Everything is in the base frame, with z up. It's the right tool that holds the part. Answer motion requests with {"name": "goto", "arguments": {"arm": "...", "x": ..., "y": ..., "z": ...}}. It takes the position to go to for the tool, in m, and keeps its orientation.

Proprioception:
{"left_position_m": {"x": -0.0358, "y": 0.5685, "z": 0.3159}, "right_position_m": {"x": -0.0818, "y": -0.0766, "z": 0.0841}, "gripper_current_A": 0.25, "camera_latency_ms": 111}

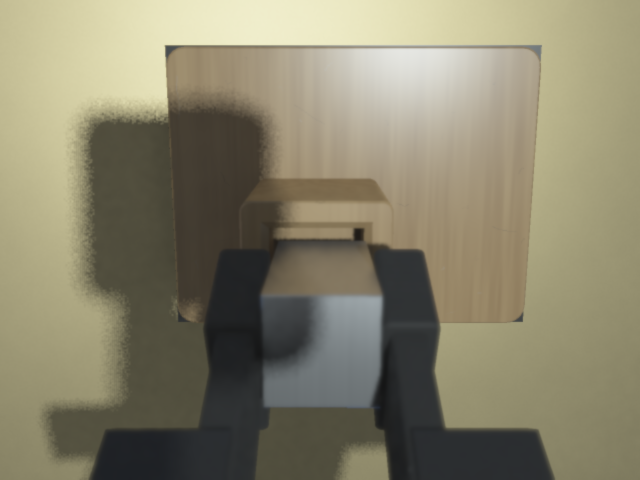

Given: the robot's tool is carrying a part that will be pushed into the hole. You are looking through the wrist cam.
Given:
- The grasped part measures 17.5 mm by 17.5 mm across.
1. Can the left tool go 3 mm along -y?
{"name": "goto", "arguments": {"arm": "left", "x": -0.0358, "y": 0.5655, "z": 0.3159}}
